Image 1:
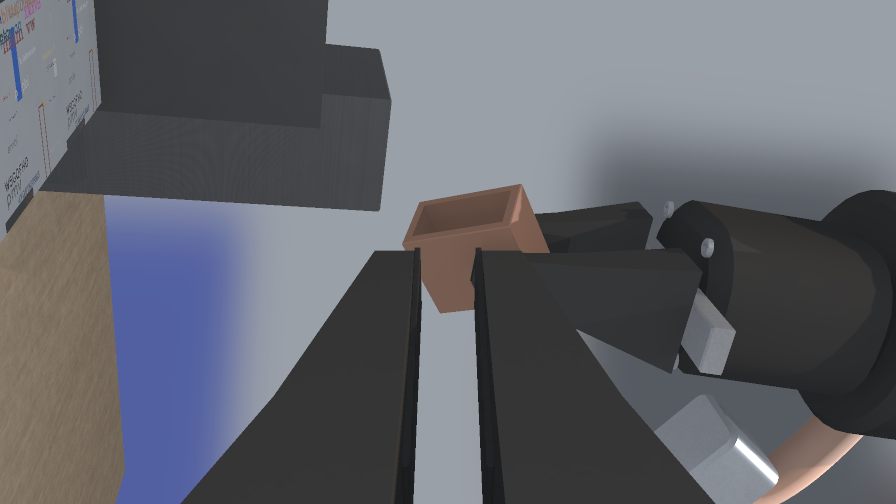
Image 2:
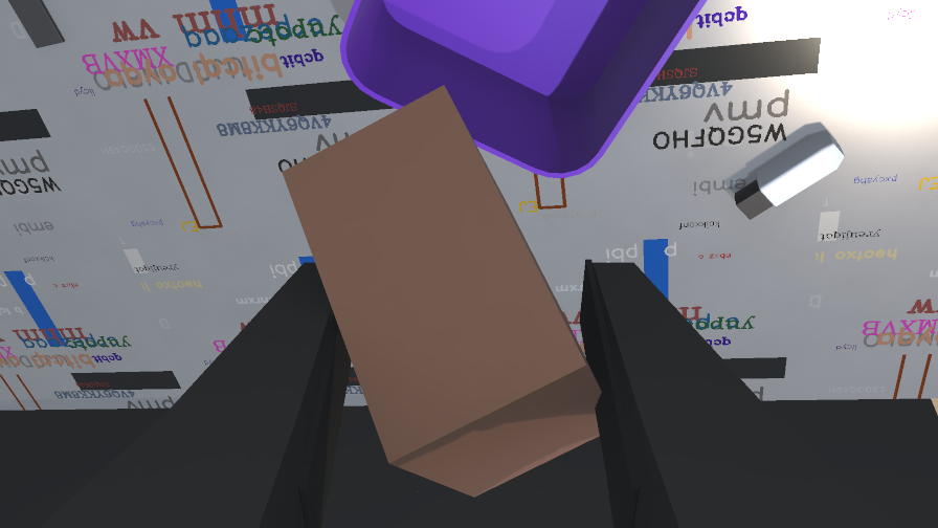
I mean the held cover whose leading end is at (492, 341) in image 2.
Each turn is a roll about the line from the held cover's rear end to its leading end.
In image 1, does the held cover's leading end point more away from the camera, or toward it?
Toward
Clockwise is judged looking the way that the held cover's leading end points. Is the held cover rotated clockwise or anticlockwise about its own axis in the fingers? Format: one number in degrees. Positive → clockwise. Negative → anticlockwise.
-23
